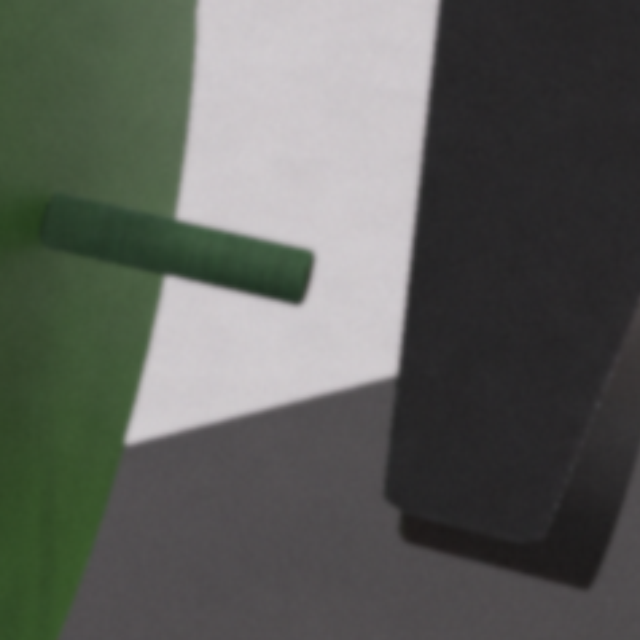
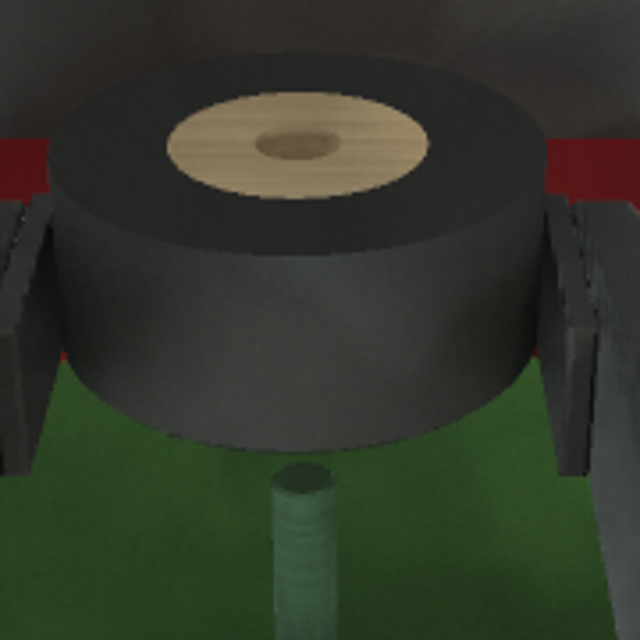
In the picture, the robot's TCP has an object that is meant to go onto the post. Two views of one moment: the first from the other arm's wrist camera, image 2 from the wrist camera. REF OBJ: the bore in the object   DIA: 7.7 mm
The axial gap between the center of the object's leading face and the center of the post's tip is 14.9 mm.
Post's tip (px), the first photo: (309,279)
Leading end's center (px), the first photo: (450,332)
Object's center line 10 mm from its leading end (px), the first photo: (550,355)
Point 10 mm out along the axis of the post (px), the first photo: (406,301)
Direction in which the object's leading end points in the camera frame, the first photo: [-0.94, -0.24, 0.26]
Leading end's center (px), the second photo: (300,328)
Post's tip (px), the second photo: (303,477)
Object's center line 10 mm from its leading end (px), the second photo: (299,231)
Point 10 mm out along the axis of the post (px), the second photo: (302,387)
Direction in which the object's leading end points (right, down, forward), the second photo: [0.00, 0.88, 0.48]
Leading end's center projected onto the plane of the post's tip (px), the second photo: (302,463)
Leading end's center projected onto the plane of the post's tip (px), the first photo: (305,298)

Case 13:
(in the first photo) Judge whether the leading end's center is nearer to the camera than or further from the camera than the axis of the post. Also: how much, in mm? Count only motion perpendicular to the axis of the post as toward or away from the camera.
Further, 1.3 mm

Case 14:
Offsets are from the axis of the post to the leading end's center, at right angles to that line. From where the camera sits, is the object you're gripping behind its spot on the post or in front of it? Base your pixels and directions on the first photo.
Behind

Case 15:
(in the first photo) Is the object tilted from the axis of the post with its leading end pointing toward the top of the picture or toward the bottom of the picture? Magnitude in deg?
0 degrees
